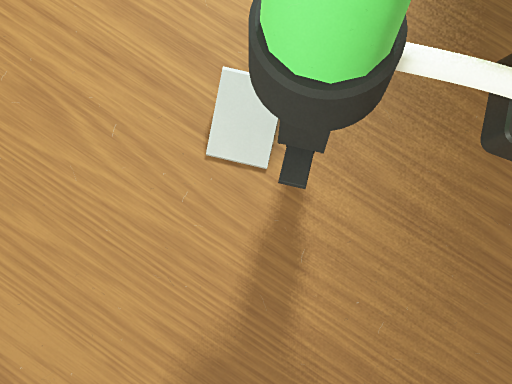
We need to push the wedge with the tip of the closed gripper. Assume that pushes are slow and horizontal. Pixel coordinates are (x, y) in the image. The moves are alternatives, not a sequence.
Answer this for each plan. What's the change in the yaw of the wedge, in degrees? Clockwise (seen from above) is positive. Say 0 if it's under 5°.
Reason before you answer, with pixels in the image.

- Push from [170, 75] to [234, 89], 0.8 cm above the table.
Center of mass: [247, 111]
Looking along the push, its line passes 1.4 cm left of the center of mass.
Pushing on the left turns it clockwise.
Answer: 7

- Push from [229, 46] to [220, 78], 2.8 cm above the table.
Center of mass: [247, 111]
Looking along the push, its line passes 2.1 cm right of the center of mass.
Pushing on the right turns it counterclockwise.
Answer: -20
